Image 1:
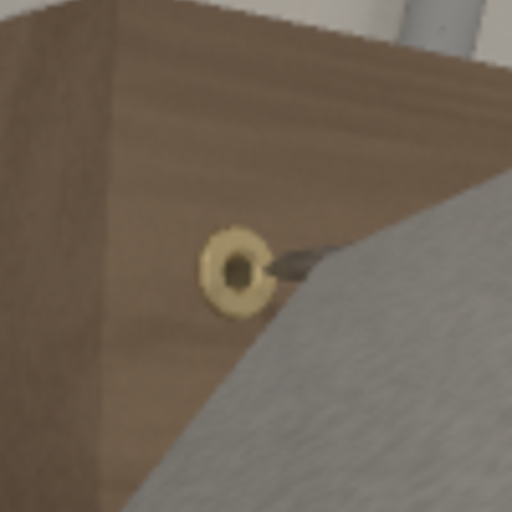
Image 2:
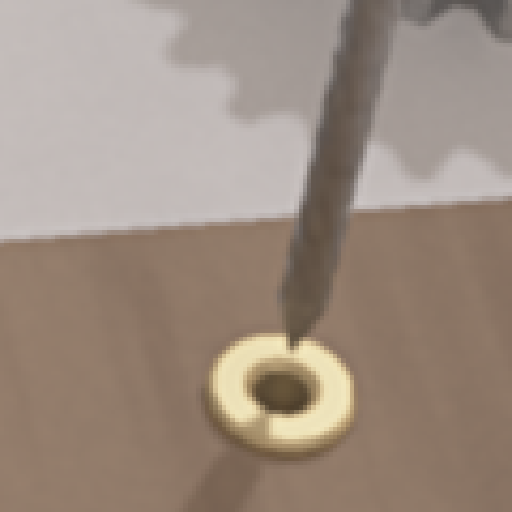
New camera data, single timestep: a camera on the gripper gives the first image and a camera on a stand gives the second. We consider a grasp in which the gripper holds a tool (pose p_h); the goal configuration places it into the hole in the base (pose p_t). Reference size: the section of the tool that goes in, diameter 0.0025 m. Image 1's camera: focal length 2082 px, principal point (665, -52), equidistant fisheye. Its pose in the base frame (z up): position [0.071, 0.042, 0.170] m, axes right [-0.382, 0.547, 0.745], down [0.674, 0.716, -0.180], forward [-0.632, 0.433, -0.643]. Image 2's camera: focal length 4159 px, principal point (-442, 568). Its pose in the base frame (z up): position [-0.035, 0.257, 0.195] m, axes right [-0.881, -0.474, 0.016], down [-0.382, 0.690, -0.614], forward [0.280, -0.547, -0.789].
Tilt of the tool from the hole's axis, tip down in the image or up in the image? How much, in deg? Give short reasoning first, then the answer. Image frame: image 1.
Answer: Tip at (263, 270)
10 mm back along its center line: (339, 261)
If it were straight, that would be at (339, 261)
The difference has a component of 0.2 px up in the image
At about 12.73 px/mm, that's 0.2 / 12.73 = 0.0 mm
Its rear end leans asin(0.0 / 10) = 0° that way
Answer: 0°

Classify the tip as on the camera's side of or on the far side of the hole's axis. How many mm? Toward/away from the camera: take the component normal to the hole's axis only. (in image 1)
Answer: 0.0 mm
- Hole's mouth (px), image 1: (242, 272)
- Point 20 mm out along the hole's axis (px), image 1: (399, 254)
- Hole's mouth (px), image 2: (282, 387)
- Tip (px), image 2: (291, 350)
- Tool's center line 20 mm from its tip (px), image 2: (356, 74)
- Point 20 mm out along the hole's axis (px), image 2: (346, 116)
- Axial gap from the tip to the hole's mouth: 2.9 mm
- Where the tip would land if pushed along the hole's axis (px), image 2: (282, 387)
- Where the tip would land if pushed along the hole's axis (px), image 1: (242, 272)
